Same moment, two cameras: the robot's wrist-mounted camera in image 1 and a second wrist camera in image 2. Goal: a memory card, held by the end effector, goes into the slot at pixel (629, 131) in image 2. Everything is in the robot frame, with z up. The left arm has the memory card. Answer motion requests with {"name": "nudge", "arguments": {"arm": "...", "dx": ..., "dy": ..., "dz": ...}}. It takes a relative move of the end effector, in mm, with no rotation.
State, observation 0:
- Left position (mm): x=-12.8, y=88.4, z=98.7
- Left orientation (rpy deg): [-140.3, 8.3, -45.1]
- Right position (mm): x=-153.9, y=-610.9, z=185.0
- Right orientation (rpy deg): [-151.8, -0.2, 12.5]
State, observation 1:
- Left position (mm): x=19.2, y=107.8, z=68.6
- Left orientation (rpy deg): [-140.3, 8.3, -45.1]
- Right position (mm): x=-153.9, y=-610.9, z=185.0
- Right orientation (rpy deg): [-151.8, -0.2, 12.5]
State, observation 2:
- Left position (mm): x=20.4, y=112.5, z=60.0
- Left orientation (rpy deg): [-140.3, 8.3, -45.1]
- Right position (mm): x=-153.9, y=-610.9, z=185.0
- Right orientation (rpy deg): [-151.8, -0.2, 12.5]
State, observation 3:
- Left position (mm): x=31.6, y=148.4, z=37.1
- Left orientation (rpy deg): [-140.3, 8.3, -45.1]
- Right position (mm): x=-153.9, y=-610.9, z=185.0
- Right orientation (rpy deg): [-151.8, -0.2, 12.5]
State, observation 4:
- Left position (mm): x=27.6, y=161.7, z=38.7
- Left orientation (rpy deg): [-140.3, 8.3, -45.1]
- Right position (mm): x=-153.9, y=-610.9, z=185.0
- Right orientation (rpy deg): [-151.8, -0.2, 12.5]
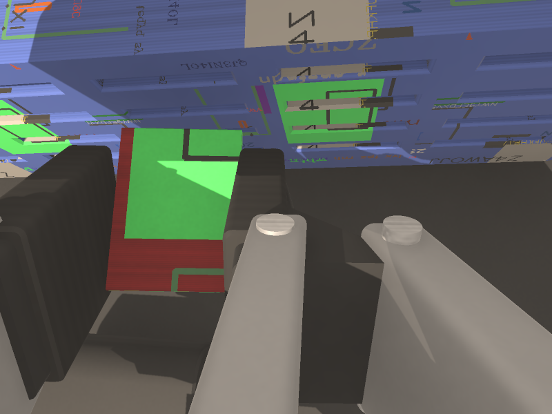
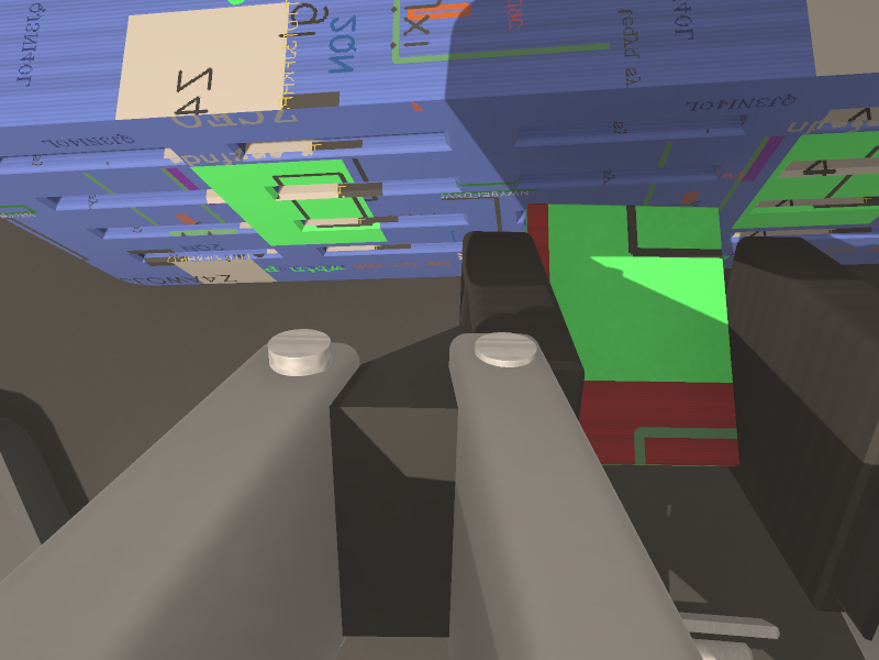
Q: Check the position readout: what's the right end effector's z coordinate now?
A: 185.0 mm
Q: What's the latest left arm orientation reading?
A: [-140.3, 8.3, -45.1]
